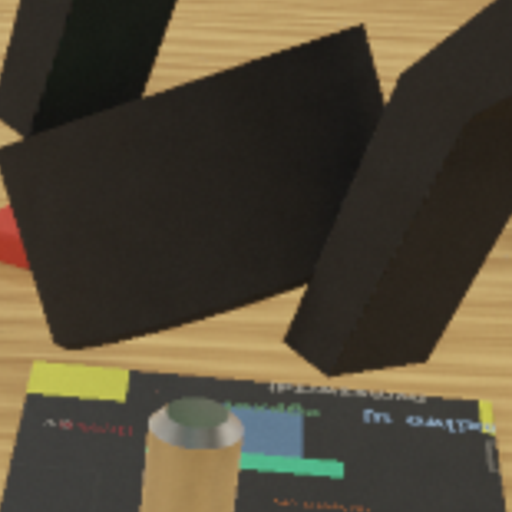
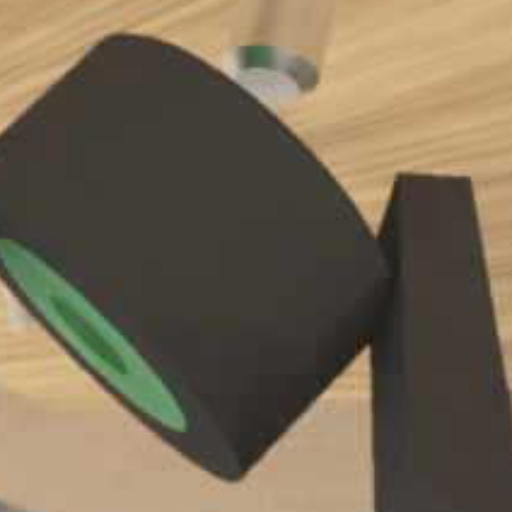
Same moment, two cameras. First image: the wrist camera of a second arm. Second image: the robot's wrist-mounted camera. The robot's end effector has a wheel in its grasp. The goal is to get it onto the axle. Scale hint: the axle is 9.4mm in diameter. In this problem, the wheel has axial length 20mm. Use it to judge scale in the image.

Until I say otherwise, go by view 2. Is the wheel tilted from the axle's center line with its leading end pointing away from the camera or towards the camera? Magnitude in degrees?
Towards, 4 degrees
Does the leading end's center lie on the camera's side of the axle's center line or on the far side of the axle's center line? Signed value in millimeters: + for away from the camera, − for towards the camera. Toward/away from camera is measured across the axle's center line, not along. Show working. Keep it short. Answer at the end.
View 2: leading end at (242, 183), axle at (266, 85)
View 1: leading end at (234, 291), axle at (197, 412)
Let g be the gap along the axis, d the offset away from view 2's camera, and s the offset to the right in view 2
s ≈ 0.0 mm
In view 2 it looks 8.9 mm out along the axis: 0.87 g + 0.5 d = 8.9
In view 1 it looks 11.7 mm out along the axis: 0.88 g - 0.33 d - 0.34 s = 11.7
Solving: g = 12.1 mm, d = -3.2 mm
Answer: -3.2
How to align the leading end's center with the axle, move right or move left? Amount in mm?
0.0 mm
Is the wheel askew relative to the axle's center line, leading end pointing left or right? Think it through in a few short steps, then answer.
Leading end at (242, 183)
10 mm back along its center line: (165, 259)
If it were straight, that would be at (216, 283)
The difference has a component of 55.7 px left
At about 11.42 px/mm, that's 55.7 / 11.42 = 4.9 mm
Its back end leans asin(4.9 / 10) = 29° that way, so its leading end points right
Answer: Right
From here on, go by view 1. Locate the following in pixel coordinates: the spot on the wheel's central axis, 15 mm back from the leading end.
(189, 136)
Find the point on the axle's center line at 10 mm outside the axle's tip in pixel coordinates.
(207, 319)
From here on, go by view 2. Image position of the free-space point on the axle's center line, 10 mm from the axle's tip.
(243, 177)
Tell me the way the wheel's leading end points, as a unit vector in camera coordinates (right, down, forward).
[0.70, -0.69, 0.19]
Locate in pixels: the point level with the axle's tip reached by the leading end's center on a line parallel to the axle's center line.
(271, 69)
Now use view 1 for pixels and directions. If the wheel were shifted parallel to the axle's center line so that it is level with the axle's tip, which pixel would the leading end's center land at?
(221, 404)
